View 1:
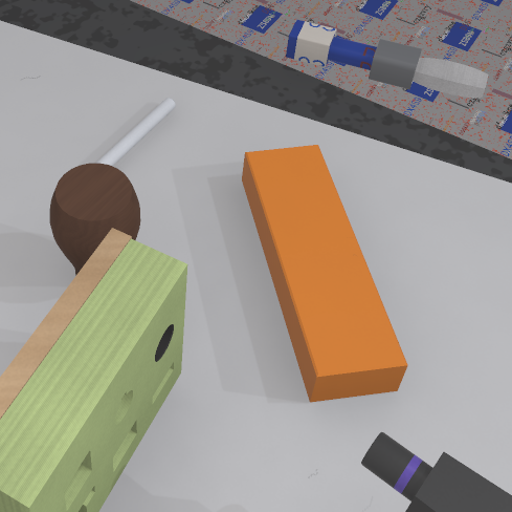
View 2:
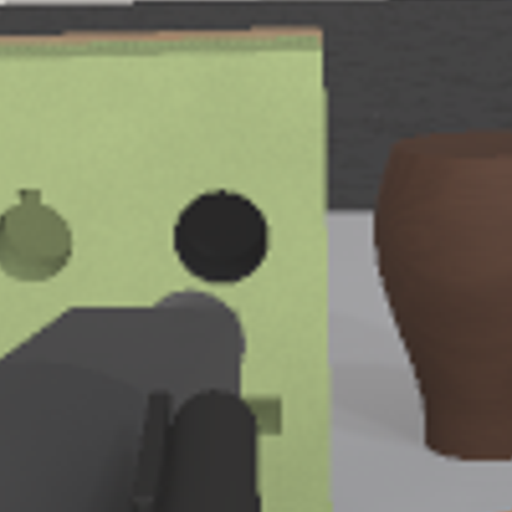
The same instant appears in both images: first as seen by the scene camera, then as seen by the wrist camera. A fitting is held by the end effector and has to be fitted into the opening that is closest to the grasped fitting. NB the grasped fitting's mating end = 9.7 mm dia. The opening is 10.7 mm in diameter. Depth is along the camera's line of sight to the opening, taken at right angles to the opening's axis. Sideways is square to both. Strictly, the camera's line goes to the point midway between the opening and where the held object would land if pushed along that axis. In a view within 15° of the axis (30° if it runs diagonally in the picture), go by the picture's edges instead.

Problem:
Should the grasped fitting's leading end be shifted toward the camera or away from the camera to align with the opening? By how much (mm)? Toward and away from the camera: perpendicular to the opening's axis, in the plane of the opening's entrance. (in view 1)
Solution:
away, 2.6 mm
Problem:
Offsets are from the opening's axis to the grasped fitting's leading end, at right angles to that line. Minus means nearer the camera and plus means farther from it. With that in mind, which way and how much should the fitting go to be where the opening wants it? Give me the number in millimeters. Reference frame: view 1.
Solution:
+2.6 mm
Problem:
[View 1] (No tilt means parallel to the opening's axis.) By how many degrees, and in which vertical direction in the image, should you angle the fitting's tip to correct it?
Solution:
10° down
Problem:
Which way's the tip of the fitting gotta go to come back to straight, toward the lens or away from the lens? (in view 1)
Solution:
Toward
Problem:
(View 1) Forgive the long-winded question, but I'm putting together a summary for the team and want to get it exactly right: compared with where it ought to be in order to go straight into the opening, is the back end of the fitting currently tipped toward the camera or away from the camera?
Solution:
Toward
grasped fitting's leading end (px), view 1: (371, 447)
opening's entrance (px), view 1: (164, 342)
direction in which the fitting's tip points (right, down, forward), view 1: [-0.75, -0.48, 0.46]
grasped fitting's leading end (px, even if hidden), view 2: (194, 340)
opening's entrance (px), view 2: (221, 237)
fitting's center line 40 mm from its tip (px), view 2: (76, 483)
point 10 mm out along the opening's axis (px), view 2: (220, 254)
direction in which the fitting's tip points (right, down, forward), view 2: [0.21, -0.22, 0.95]
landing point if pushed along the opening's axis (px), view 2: (206, 221)
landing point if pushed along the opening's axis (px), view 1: (161, 343)
